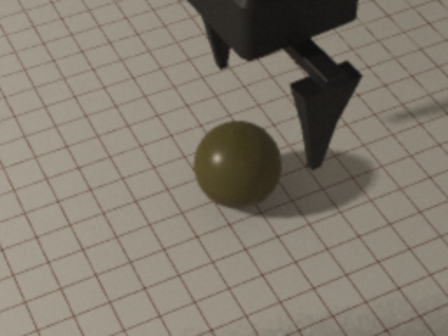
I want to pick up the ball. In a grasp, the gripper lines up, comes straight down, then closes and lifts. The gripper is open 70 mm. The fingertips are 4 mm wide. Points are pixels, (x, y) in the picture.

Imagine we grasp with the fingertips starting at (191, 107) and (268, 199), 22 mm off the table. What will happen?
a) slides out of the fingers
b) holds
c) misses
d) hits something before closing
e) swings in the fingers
b
